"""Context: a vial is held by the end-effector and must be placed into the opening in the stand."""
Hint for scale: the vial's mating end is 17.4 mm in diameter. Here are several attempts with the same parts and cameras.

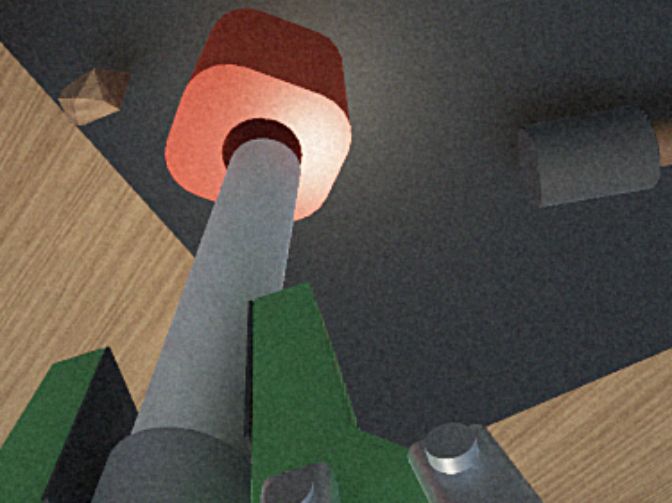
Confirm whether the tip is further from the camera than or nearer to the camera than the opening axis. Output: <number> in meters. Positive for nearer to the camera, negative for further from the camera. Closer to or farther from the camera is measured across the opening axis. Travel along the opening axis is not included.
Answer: -0.0027
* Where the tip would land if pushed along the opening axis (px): [266, 164]

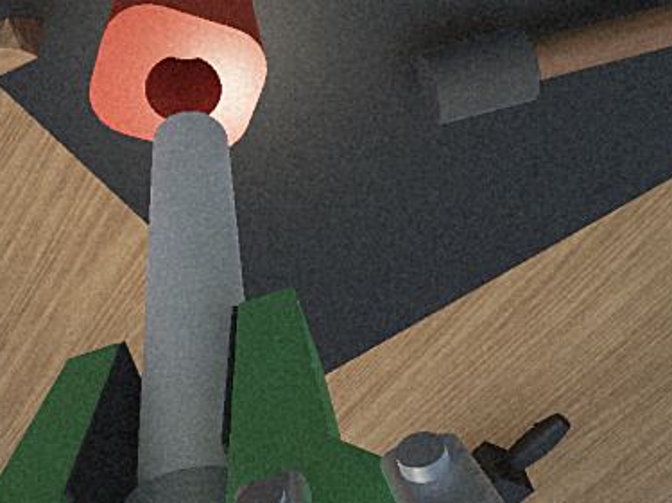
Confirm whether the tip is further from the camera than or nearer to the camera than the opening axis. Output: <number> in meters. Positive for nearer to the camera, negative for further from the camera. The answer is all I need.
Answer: -0.0037
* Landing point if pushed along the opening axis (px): [191, 102]

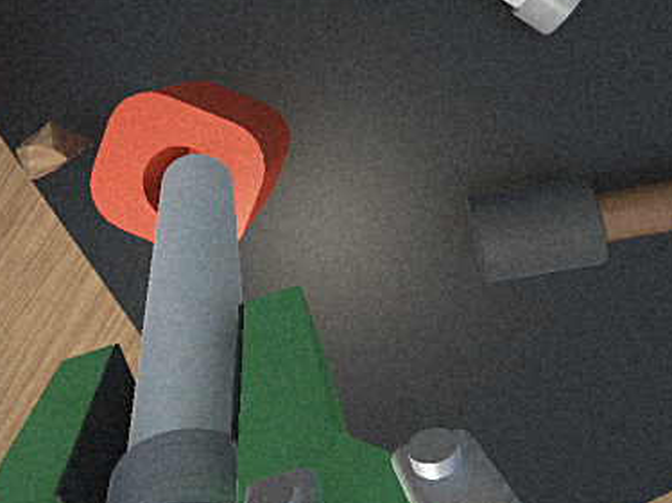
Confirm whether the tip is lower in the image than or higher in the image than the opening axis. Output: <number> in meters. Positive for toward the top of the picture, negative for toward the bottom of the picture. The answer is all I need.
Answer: +0.0011
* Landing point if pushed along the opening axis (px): [201, 180]

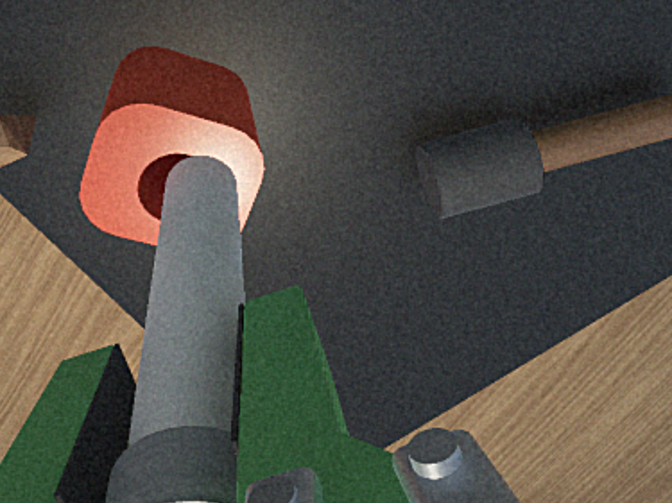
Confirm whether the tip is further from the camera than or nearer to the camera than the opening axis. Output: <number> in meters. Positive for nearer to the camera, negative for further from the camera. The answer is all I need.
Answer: +0.0018
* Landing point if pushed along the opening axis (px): [201, 182]

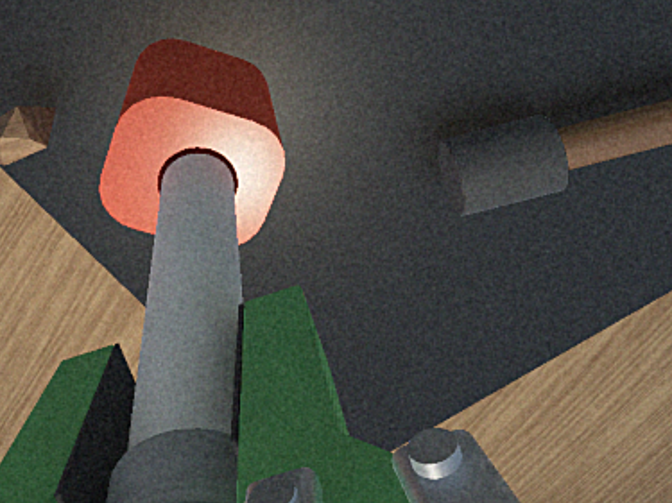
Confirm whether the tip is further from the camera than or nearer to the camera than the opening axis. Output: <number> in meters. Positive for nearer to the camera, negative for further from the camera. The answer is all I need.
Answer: 0.0000
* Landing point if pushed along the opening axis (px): [197, 183]

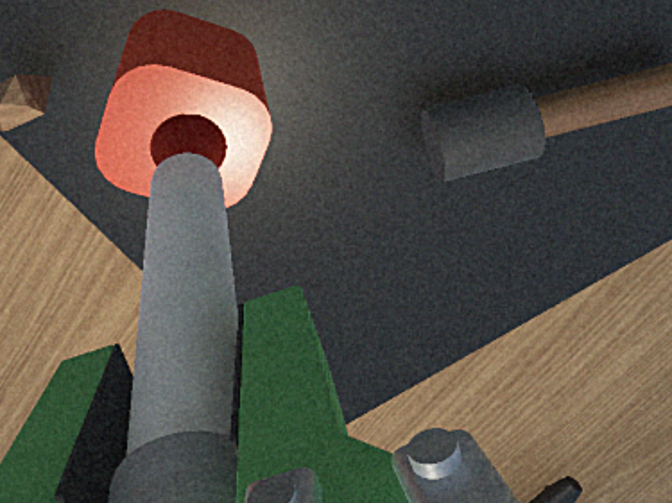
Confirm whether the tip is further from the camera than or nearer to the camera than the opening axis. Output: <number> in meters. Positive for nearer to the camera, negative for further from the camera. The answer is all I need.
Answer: -0.0037
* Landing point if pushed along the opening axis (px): [187, 160]

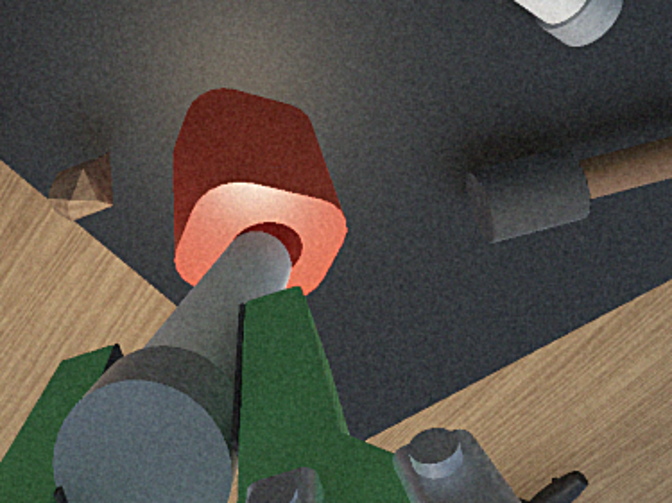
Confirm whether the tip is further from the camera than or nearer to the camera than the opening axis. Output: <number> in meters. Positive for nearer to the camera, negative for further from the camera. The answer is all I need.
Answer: +0.0026
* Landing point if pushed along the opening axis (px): [254, 245]

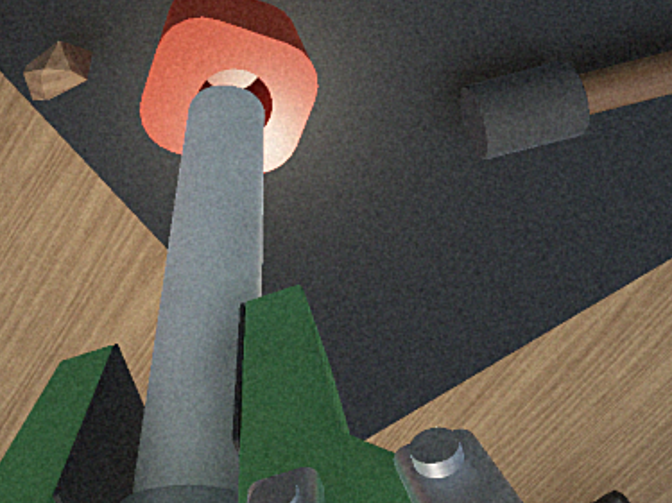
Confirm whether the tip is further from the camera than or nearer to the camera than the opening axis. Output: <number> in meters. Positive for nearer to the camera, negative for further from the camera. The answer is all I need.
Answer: +0.0049
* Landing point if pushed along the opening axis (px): [225, 88]
